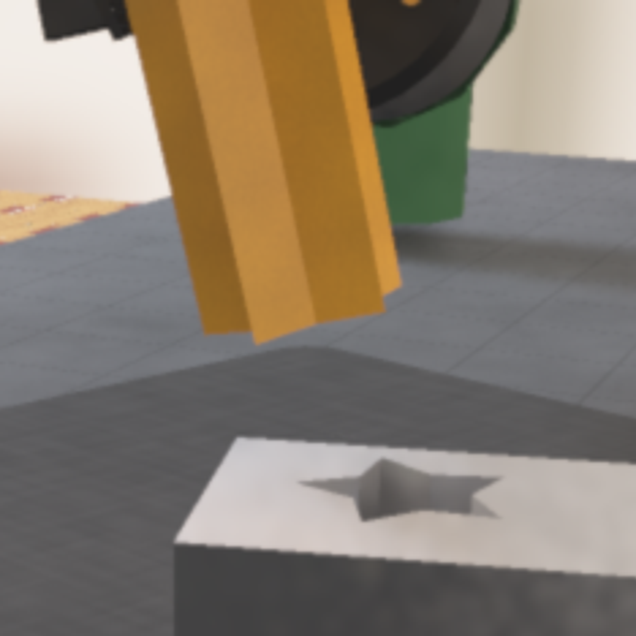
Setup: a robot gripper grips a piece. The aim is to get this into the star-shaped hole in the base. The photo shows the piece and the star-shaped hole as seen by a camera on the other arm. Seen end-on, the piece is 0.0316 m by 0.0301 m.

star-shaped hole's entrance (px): [408, 490]
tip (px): [307, 315]
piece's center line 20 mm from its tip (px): [279, 182]
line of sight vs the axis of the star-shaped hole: 73°
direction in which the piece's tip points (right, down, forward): [0.22, 0.91, 0.36]
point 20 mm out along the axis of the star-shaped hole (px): [417, 353]
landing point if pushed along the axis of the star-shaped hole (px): [302, 443]
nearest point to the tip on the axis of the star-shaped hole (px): [417, 352]
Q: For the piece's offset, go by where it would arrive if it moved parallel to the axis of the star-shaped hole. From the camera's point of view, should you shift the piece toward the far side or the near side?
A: The near side
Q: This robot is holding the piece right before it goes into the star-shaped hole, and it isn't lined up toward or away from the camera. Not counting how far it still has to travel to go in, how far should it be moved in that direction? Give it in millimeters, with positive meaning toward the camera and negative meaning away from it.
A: +22 mm
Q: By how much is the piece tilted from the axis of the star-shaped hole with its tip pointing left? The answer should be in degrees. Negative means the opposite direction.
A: -14
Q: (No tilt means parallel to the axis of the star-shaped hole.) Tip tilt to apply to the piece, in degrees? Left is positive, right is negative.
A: +14°
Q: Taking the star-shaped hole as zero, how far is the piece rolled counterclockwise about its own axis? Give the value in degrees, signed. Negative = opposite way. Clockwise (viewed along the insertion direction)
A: -2
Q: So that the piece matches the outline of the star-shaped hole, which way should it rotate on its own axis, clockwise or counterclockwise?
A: counterclockwise
